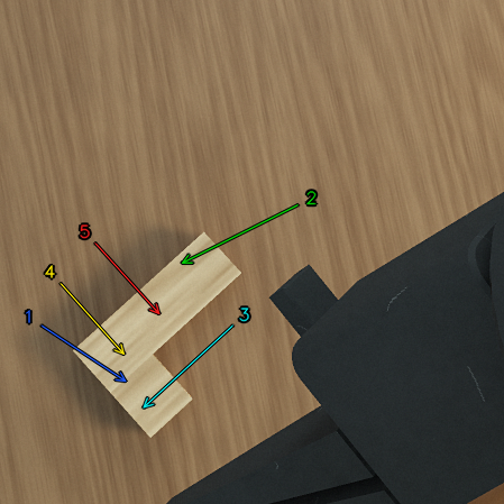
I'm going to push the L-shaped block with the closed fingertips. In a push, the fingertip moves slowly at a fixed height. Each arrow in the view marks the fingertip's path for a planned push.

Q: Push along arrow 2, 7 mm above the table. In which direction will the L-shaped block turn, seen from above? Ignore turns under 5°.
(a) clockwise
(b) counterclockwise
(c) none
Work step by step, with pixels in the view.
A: The push goes from (297, 205) to (182, 262).
In the view, it goes mostly left.
The center of mass is at (155, 332).
The push's line passes above the center of mass.
Pushing left, above the center of mass, turns it counterclockwise.
Answer: b
